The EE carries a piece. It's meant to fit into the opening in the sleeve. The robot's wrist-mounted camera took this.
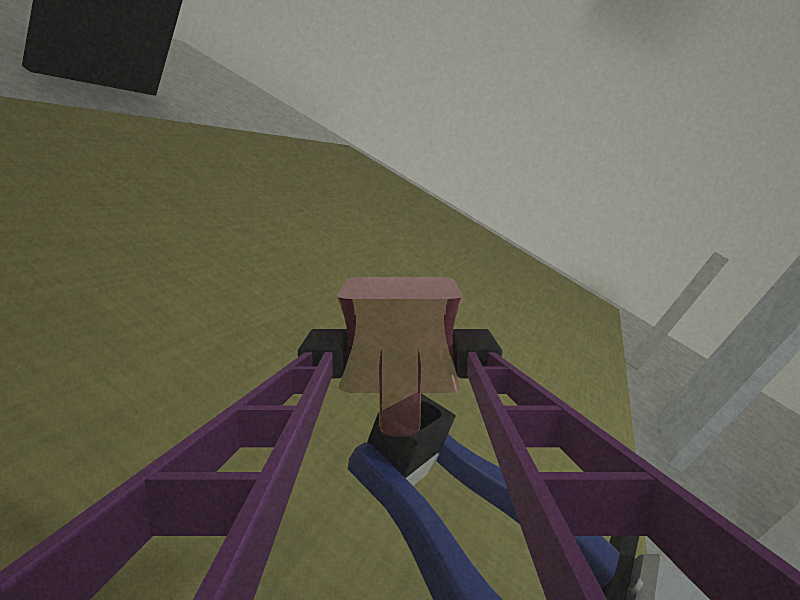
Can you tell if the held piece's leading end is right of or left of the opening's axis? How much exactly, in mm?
Left, 4.4 mm
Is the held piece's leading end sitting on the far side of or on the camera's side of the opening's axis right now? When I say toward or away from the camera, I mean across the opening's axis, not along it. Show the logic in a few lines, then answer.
Tip at x=399, y=418, opening at x=418, y=414
Gap along the axis ≈ 14.1 mm
Pushed straight in, it lands at x=382, y=463
Its miss has a component of 58.3 px towards the camera
Scale that way ≈ 1.86 px/mm
Offset = 58.3 / 1.86 = 31.3 mm
Answer: Camera's side
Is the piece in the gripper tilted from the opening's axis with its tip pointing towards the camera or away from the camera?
Towards
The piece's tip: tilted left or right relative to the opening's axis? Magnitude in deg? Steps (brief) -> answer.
Tip at x=399, y=418
30 mm back along its center line: x=399, y=301
If it were straight, that would be at x=441, y=312
The difference has a component of 43.0 px left
At about 4.21 px/mm, that's 43.0 / 4.21 = 10.2 mm
Its back end leans asin(10.2 / 30) = 20° that way, so its tip points right
Answer: Right, 20°
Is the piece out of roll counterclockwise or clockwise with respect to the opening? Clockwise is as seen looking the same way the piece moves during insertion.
Counterclockwise
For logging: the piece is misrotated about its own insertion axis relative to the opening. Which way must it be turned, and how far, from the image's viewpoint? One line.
clockwise 32 degrees
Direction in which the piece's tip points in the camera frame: [0.00, 0.98, 0.20]
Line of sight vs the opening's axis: 61°
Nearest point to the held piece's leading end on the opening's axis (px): x=433, y=377
